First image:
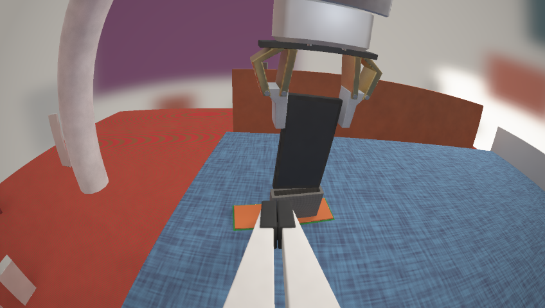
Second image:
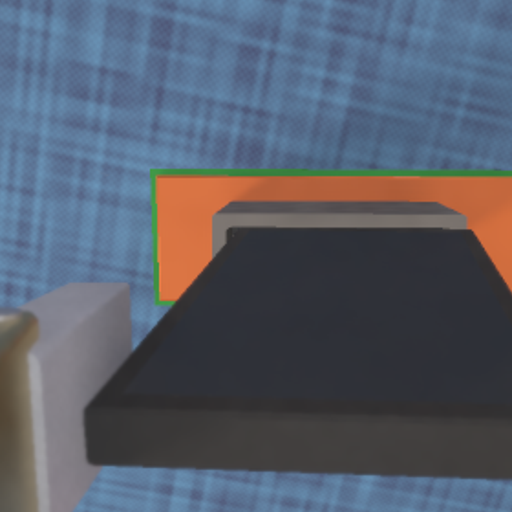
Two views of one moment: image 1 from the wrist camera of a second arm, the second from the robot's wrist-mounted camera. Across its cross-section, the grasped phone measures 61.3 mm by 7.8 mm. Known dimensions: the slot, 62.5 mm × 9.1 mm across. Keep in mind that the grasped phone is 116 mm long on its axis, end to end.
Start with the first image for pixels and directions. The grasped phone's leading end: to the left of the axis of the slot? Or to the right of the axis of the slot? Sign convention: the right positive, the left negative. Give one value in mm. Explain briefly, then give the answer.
Leading end at [296, 186], slot at [297, 191]
Gap along the axis ≈ 10.7 mm
Pushed straight in, it lands at [295, 192]
Its miss has a component of 2.0 px to the left
Scale that way ≈ 0.77 px/mm
Offset = 2.0 / 0.77 = 2.6 mm
=> -2.6
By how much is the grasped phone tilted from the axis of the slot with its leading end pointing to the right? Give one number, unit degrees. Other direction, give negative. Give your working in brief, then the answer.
Leading end at [296, 186]
50 mm back along its center line: [304, 152]
If it were straight, that would be at [302, 154]
The difference has a component of 1.7 px to the right
At about 0.88 px/mm, that's 1.7 / 0.88 = 1.9 mm
Its rear end leans asin(1.9 / 50) = 2° that way, so its leading end points to the left
=> -2
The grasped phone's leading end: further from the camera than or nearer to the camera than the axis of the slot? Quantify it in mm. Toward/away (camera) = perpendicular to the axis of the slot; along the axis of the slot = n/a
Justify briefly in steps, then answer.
Leading end at [296, 186], slot at [297, 191]
Gap along the axis ≈ 10.7 mm
Pushed straight in, it lands at [295, 192]
Its miss has a component of 1.6 px nearer to the camera
Scale that way ≈ 0.54 px/mm
Offset = 1.6 / 0.54 = 3.0 mm
=> nearer, 3.0 mm
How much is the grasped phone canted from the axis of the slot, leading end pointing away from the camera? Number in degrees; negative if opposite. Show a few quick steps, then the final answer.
Leading end at [296, 186]
50 mm back along its center line: [304, 152]
If it were straight, that would be at [302, 154]
The difference has a component of 2.7 px further from the camera
At about 0.5 px/mm, that's 2.7 / 0.5 = 5.4 mm
Its rear end leans asin(5.4 / 50) = 6° that way, so its leading end points nearer to the camera
=> -6
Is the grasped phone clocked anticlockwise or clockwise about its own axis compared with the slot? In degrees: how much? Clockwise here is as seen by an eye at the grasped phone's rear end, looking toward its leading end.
0°
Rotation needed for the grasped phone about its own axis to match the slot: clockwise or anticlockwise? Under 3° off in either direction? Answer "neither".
neither
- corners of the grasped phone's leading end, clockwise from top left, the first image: [272, 185], [317, 184], [318, 187], [273, 188]
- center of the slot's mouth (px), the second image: [339, 244]
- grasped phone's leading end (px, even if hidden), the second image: [354, 242]
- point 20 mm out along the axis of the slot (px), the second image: [342, 254]
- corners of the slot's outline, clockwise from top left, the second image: [225, 226], [453, 228], [452, 260], [225, 259]
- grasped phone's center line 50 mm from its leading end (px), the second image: [348, 294]
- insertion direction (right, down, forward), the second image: [0.00, -0.18, 0.98]
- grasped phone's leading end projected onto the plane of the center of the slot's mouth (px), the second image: [352, 237]
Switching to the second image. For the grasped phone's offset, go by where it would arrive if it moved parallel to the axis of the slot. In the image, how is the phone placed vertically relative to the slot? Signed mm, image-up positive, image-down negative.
+1.8 mm
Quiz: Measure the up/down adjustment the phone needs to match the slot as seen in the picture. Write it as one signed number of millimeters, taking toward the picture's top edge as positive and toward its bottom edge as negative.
-1.8 mm
